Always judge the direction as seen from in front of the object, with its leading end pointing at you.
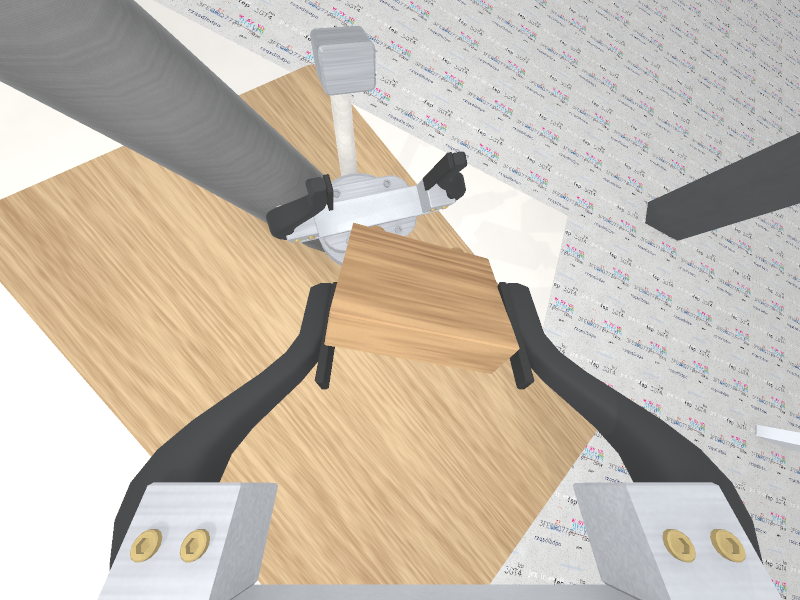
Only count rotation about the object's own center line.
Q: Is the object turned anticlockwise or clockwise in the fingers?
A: anticlockwise

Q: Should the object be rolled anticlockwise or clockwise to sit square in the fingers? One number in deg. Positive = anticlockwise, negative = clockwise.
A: -17
